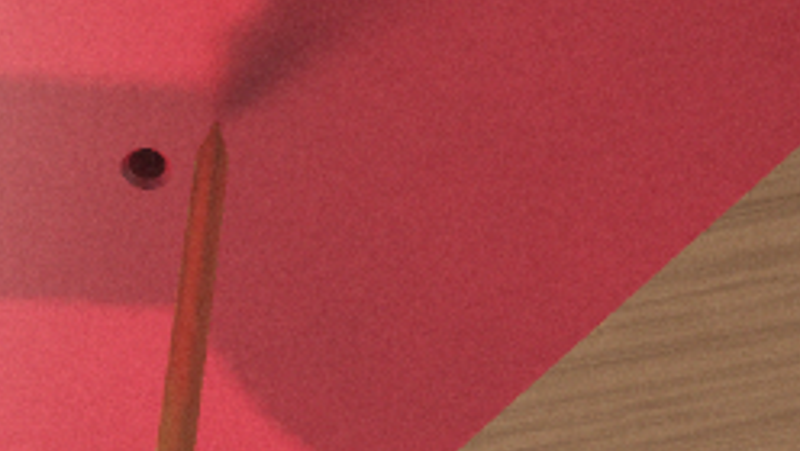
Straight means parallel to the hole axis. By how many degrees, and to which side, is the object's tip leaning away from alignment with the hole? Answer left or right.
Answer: 2 degrees, right
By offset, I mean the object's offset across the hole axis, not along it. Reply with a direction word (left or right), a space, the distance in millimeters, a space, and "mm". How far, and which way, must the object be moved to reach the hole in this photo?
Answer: left 5 mm
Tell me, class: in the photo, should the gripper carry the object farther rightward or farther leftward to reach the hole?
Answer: It should carry it farther leftward.
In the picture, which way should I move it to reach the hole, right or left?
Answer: left
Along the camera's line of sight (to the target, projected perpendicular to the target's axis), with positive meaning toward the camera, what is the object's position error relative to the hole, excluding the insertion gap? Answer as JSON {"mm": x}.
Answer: {"mm": 5}
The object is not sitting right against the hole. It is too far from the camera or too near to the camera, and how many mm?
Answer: Too near to the camera, by 5 mm.
